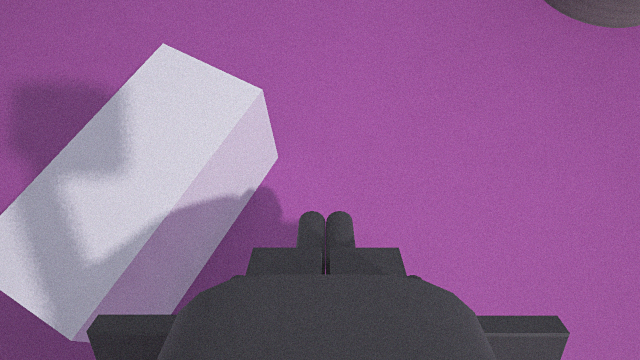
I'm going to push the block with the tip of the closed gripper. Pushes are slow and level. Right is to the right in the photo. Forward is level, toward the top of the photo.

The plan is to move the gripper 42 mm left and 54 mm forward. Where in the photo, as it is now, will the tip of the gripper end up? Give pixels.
[220, 99]

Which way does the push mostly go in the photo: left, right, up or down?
up

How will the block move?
It slides, and turns counterclockwise by about 20° (seen from above).
